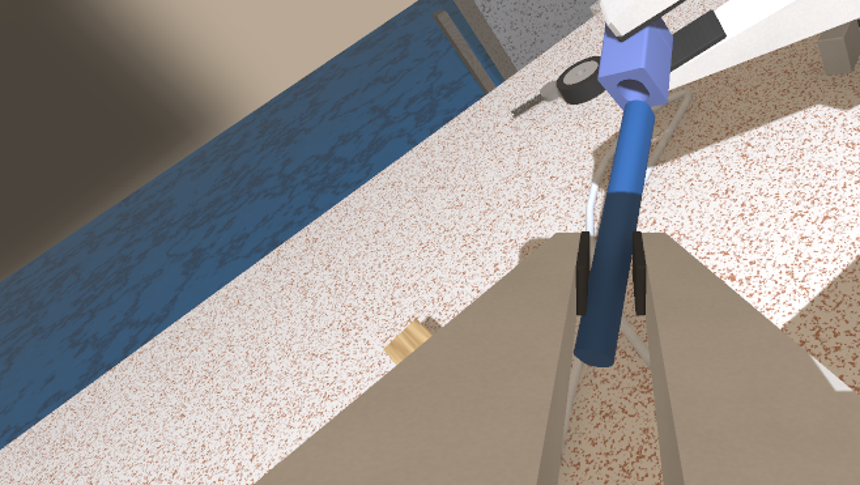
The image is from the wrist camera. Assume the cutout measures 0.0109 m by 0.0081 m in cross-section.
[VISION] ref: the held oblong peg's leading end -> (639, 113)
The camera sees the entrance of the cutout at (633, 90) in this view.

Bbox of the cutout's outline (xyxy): [616, 79, 649, 101]
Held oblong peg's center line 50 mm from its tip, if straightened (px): (622, 278)
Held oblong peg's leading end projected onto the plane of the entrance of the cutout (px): (641, 101)

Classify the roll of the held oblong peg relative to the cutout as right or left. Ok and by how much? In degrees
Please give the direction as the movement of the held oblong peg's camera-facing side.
Right, 1°

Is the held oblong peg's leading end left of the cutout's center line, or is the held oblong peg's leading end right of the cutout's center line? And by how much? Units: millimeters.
Right, 2.5 mm

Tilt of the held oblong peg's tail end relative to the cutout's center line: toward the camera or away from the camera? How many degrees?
Toward, 9°

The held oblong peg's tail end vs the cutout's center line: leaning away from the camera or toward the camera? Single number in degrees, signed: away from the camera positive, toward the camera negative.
-9

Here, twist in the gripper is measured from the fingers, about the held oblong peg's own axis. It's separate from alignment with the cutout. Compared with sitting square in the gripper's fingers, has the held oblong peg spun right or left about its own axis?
Left

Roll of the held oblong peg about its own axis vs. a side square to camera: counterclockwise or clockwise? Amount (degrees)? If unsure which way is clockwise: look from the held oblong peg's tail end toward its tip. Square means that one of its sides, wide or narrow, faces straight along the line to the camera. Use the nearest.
Counterclockwise, 31°

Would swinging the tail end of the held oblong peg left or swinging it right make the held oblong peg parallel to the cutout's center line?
Right

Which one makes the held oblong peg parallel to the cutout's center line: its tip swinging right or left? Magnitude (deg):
Left, 4°

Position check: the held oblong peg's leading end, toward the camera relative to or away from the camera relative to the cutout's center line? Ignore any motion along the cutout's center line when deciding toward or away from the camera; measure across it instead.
Away

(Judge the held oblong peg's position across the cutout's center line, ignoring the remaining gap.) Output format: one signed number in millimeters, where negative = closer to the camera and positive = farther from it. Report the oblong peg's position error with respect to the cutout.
4.8
